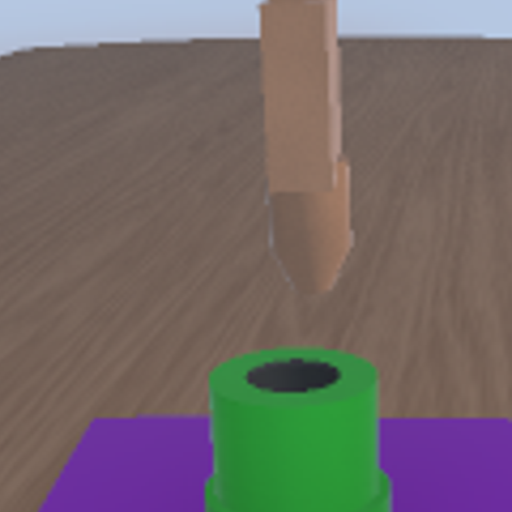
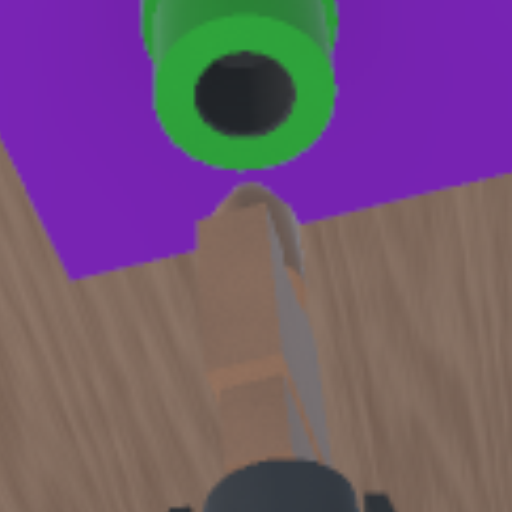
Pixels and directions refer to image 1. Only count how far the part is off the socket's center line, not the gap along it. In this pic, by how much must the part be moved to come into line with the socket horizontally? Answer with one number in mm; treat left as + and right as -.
+3.7 mm

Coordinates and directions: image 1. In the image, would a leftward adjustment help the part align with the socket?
Yes

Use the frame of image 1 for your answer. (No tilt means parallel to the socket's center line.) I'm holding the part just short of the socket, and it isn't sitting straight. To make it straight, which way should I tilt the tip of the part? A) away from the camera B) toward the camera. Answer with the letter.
A

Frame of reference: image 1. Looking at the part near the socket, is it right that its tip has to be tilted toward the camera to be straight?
No

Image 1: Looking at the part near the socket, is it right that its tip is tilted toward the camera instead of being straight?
Yes

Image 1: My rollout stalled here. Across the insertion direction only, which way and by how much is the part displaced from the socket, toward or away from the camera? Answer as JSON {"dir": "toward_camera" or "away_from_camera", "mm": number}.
{"dir": "away_from_camera", "mm": 10.1}

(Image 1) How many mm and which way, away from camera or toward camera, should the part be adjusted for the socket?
10.1 mm toward the camera.

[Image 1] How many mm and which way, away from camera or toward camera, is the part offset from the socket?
10.1 mm away from the camera.
